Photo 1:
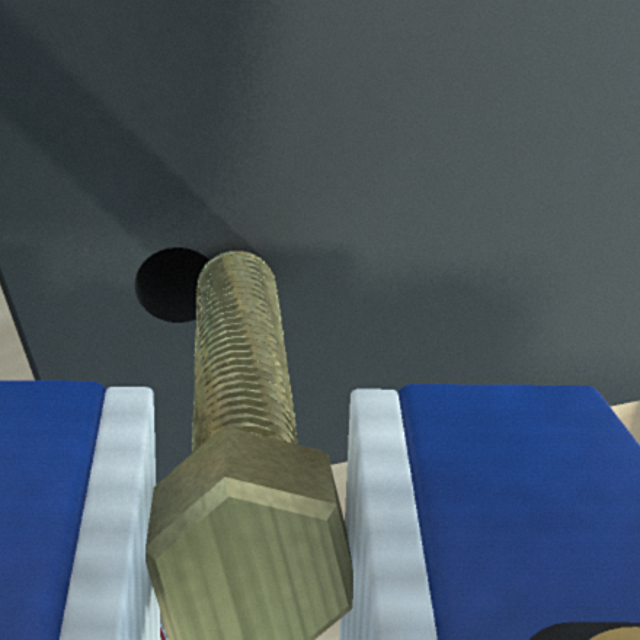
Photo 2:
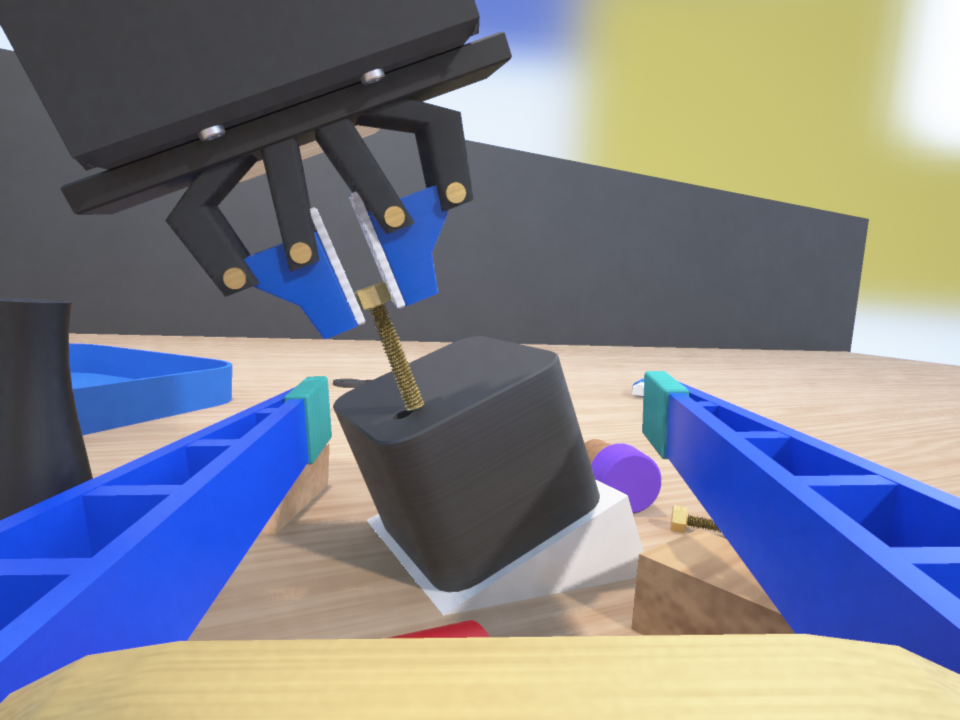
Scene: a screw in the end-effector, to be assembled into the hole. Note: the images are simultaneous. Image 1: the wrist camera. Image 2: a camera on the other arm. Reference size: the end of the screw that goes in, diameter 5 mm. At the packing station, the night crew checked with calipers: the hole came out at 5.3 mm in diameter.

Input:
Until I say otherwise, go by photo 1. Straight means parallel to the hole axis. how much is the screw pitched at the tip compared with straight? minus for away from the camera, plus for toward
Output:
-8°

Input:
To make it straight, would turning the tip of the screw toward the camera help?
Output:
Yes

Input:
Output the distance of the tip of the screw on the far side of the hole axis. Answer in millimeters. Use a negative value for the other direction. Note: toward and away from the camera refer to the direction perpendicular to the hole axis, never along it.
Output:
0
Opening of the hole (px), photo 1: (177, 285)
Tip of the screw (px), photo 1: (236, 286)
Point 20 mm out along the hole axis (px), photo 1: (168, 483)
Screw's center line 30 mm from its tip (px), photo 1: (250, 547)
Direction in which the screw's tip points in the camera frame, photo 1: [-0.04, -0.31, 0.95]
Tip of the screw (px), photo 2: (415, 407)
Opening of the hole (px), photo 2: (403, 414)
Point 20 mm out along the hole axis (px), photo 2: (374, 342)
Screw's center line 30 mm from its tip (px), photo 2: (372, 296)
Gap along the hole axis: 0 mm
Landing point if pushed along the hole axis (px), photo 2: (416, 408)
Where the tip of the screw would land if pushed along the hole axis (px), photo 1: (236, 282)
